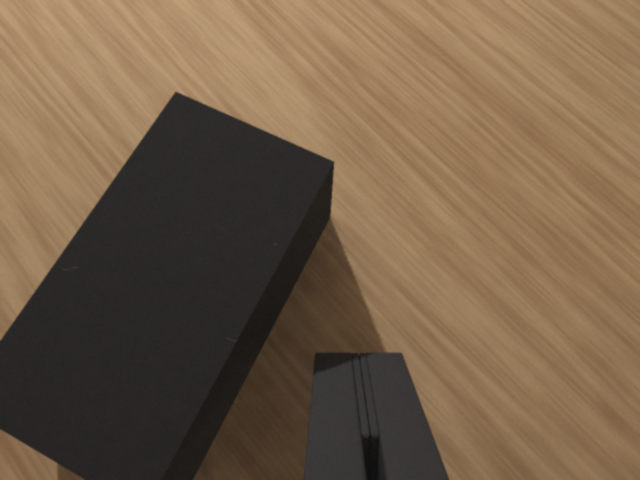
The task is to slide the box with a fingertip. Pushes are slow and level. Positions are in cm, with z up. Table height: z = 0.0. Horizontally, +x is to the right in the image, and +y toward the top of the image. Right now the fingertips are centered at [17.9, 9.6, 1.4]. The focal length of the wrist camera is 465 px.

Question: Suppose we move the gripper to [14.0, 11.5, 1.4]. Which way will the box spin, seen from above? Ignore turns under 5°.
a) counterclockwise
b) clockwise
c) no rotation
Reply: c
